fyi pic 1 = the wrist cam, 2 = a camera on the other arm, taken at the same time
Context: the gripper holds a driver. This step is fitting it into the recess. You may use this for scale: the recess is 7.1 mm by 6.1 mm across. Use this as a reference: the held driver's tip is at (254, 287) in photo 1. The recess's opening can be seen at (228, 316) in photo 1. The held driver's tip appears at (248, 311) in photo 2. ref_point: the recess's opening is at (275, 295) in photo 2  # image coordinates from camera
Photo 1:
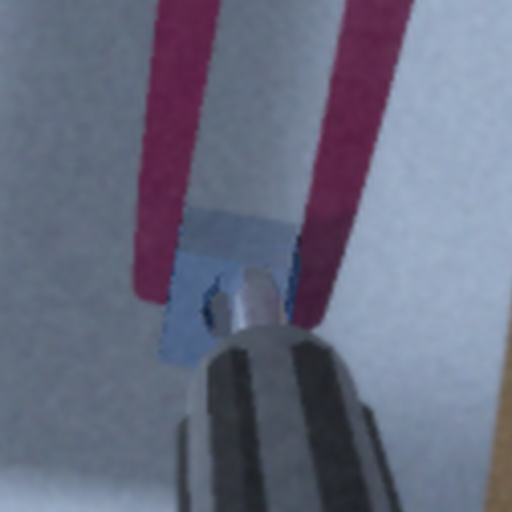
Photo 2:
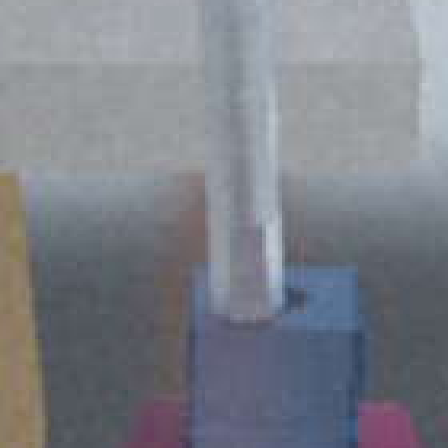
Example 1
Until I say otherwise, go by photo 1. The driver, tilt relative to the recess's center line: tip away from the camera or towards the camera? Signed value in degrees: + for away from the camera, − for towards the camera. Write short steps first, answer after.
Tip at (254, 287)
50 mm back along its center line: (275, 430)
If it were straight, that would be at (245, 440)
The difference has a component of 12.4 px towards the camera
At about 9.06 px/mm, that's 12.4 / 9.06 = 1.4 mm
Its tail end leans asin(1.4 / 50) = 2° that way, so its tip points away from the camera
So: 2
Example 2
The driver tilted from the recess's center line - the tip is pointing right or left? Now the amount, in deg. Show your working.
Tip at (254, 287)
50 mm back along its center line: (275, 430)
If it were straight, that would be at (245, 440)
The difference has a component of 29.1 px right
At about 9.71 px/mm, that's 29.1 / 9.71 = 3.0 mm
Its tail end leans asin(3.0 / 50) = 3° that way, so its tip points left
So: 3° left
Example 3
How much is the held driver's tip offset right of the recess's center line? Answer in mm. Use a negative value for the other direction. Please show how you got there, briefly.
Tip at (254, 287), recess at (228, 316)
Gap along the axis ≈ 0.3 mm
Pushed straight in, it lands at (254, 286)
Its miss has a component of 23.4 px right
Scale that way ≈ 7.63 px/mm
Offset = 23.4 / 7.63 = 3.1 mm
So: 3.1
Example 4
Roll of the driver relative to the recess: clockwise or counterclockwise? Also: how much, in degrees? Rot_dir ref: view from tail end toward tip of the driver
6° counterclockwise
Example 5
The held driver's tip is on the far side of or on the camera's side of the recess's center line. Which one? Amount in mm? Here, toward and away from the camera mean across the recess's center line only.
4.4 mm to the camera's side
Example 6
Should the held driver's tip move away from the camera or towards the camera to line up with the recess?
Away
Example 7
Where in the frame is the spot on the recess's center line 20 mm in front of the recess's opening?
(223, 372)
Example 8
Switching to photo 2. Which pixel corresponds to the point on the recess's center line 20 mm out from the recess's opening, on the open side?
(280, 100)
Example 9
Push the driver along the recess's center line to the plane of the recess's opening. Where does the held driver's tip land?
(248, 314)
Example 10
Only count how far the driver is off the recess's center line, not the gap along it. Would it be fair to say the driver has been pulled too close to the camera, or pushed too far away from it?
pulled
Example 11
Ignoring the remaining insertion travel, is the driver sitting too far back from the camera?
No.
